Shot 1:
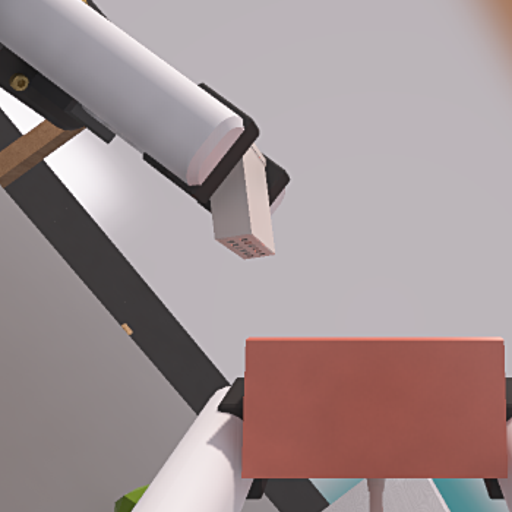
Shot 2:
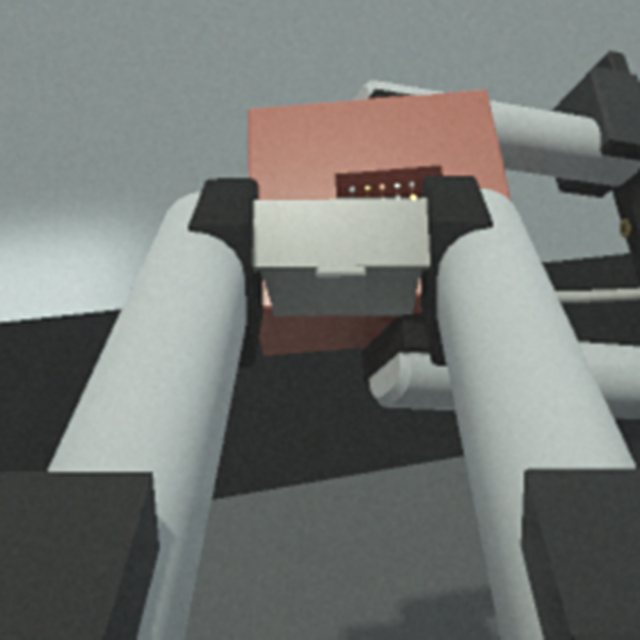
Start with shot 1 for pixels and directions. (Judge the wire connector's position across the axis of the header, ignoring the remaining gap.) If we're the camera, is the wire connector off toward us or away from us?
away from us
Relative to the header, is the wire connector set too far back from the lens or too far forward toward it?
Too far back from the lens, 15 mm.
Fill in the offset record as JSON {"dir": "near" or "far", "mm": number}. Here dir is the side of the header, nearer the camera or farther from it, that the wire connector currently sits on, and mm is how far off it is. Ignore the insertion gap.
{"dir": "far", "mm": 15}
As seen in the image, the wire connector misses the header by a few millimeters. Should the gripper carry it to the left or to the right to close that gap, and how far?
To the right, 30 mm
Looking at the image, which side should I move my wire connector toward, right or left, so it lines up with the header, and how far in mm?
Right, 30 mm
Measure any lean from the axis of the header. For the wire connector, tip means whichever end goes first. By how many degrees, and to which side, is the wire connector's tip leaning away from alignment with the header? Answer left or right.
8 degrees, right
